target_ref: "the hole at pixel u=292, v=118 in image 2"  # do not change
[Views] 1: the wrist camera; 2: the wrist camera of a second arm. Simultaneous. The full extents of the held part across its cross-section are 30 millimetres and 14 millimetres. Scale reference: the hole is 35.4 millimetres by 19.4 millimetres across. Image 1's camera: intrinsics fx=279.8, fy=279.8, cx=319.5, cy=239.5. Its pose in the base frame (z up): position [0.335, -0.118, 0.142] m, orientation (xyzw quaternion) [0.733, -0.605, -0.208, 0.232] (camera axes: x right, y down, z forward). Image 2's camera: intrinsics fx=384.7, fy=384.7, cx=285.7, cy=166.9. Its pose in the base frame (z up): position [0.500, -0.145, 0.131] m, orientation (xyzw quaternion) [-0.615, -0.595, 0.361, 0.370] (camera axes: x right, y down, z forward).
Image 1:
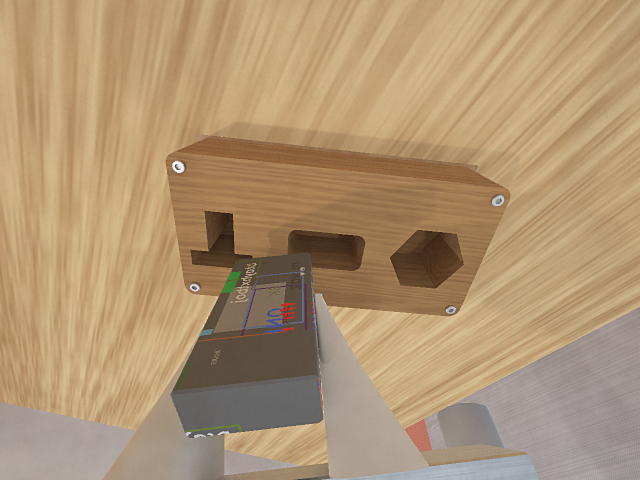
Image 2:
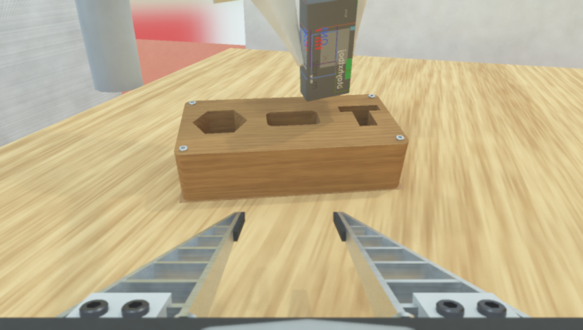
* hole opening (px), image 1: (325, 251)
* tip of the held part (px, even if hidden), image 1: (275, 270)
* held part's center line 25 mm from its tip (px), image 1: (268, 306)
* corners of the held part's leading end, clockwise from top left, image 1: (237, 260), (308, 253), (311, 281), (243, 288)
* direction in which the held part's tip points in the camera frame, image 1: [-0.06, -0.37, 0.93]
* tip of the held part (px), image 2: (324, 92)
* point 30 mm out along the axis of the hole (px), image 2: (293, 75)
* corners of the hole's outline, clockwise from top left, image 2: (265, 112), (316, 110), (321, 124), (267, 126)
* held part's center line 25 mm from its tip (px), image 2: (326, 57)
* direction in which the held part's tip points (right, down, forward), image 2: [0.03, 0.73, 0.68]
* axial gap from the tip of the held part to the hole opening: 0.0174 m
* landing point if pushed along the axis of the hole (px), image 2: (322, 116)
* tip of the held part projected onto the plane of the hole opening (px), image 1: (280, 249)
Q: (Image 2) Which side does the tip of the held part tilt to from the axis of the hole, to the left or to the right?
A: right
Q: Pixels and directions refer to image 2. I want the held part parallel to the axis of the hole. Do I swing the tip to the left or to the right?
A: left
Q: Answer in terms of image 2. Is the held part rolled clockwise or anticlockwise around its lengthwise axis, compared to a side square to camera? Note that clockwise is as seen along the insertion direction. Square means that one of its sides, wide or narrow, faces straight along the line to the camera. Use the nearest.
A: anticlockwise
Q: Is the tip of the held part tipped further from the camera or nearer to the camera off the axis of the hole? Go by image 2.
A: further
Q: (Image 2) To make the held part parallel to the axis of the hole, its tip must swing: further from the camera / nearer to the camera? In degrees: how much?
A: 8° nearer
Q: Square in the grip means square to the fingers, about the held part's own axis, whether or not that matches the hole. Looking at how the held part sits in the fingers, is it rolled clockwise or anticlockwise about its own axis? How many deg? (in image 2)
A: 0°
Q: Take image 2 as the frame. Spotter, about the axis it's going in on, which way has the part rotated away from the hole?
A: Counterclockwise
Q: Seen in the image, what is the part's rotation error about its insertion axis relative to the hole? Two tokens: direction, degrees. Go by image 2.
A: anticlockwise 11
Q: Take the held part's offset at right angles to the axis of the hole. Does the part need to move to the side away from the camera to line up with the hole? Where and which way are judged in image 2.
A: No
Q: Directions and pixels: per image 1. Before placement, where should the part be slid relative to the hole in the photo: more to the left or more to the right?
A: It should be slid more to the right.
